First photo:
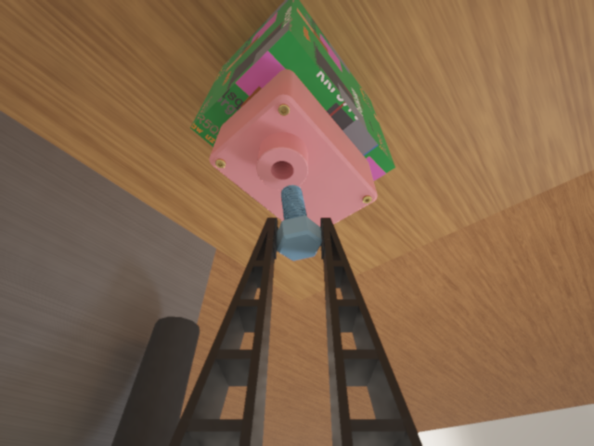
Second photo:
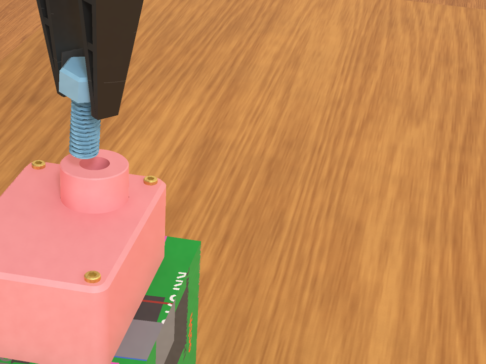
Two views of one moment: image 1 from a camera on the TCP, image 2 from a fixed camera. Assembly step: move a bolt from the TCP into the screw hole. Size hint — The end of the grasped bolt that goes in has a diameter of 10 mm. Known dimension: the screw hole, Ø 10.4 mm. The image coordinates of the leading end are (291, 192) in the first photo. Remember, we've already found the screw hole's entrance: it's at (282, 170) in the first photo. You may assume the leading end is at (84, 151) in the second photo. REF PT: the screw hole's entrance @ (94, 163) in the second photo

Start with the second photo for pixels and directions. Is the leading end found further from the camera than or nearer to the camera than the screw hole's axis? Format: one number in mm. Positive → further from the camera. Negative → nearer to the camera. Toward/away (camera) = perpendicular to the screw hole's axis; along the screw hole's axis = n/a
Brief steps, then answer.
The second photo: leading end at (84, 151), screw hole at (94, 163)
The first photo: leading end at (291, 192), screw hole at (282, 170)
Let g be the gap along the axis, d the offset away from the second photo's camera, and s the offset to the right in the second photo
s ≈ -3.4 mm
In the second photo it looks 3.8 mm out along the axis: 0.89 g + 0.45 d = 3.8
In the first photo it looks 4.8 mm across the axis (right is positive): -0.91 d + 0.42 s = 4.8
Solving: g = 7.7 mm, d = -6.8 mm
Answer: -6.8
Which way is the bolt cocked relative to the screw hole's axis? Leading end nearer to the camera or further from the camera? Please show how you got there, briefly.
Leading end at (84, 151)
20 mm back along its center line: (86, 99)
If it were straight, that would be at (83, 96)
The difference has a component of 2.9 px nearer to the camera
At about 1.22 px/mm, that's 2.9 / 1.22 = 2.4 mm
Its tail end leans asin(2.4 / 20) = 7° that way, so its leading end points further from the camera
Answer: further
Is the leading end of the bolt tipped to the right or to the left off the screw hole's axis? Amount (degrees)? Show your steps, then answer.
Leading end at (84, 151)
20 mm back along its center line: (86, 99)
If it were straight, that would be at (83, 96)
The difference has a component of 3.3 px to the right
At about 3.14 px/mm, that's 3.3 / 3.14 = 1.1 mm
Its tail end leans asin(1.1 / 20) = 3° that way, so its leading end points to the left
Answer: left, 3°
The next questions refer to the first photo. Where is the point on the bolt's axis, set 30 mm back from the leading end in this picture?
(299, 244)
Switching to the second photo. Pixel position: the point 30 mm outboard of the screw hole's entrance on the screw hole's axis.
(93, 81)
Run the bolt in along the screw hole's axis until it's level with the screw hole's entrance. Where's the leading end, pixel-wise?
(84, 172)
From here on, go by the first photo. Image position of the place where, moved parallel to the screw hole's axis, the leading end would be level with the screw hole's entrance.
(291, 182)
